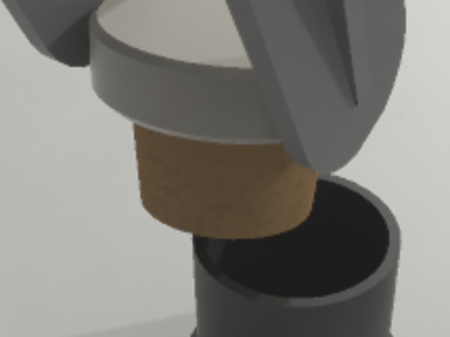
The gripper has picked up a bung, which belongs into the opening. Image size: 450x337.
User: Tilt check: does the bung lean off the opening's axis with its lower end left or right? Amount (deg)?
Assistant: Left, 3.1°
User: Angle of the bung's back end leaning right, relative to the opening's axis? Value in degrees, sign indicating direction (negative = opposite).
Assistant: 3.1
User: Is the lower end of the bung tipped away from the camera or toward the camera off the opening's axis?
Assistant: Toward
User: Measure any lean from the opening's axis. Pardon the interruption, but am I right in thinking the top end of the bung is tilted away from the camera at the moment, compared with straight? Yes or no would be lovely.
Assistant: Yes
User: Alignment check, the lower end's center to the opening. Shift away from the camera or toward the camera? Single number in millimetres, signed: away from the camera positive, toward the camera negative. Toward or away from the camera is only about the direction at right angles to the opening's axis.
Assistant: -1
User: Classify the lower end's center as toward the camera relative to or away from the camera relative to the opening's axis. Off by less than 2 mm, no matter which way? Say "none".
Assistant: none
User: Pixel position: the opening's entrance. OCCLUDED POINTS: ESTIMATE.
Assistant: (296, 234)
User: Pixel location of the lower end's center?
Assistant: (226, 199)
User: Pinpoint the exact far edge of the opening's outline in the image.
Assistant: (295, 176)
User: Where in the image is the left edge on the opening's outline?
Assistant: (203, 233)
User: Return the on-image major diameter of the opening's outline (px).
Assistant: 185 px
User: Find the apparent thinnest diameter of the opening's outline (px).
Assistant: 121 px
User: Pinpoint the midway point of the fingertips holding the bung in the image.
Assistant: (233, 76)
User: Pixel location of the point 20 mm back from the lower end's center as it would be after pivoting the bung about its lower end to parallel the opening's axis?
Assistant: (223, 74)
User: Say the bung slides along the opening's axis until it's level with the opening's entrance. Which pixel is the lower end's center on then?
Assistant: (227, 228)
